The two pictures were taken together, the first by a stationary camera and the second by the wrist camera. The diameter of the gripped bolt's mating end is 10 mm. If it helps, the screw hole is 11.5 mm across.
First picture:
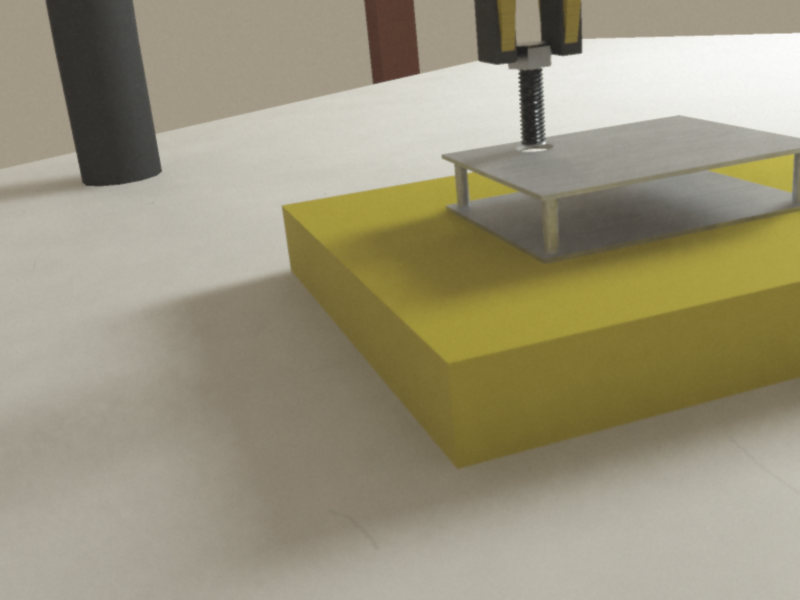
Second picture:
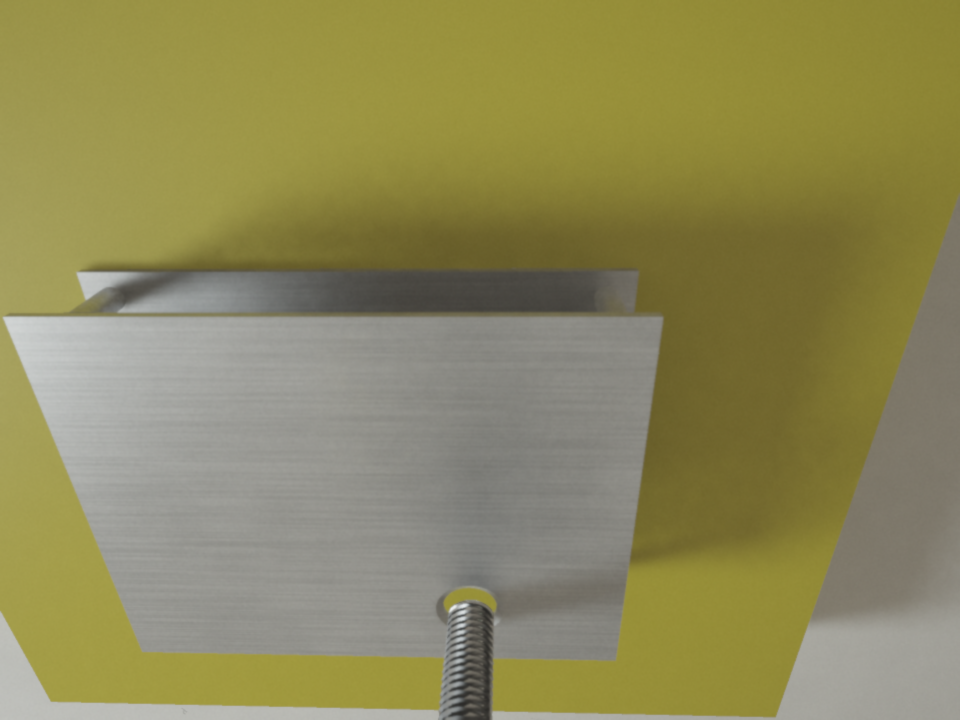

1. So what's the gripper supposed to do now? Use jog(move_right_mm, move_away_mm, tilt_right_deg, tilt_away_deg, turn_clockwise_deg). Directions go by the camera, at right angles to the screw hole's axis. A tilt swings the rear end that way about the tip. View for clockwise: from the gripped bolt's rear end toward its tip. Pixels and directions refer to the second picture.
jog(-0.4, 0.0, 0, 0, 0)
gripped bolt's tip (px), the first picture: [533, 144]
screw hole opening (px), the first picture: [534, 147]
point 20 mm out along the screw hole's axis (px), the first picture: [532, 95]
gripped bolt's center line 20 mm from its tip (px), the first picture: [531, 91]
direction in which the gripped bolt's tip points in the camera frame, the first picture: [0.09, 0.94, 0.34]
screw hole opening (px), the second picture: [469, 609]
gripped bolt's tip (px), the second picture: [471, 614]
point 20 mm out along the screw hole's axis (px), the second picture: [465, 698]
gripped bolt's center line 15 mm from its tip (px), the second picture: [467, 680]
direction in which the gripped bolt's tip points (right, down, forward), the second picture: [0.04, -0.48, 0.88]
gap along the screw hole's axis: 1.3 mm
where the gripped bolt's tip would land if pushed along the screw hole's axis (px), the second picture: [471, 609]
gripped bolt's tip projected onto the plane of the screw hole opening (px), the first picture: [533, 147]
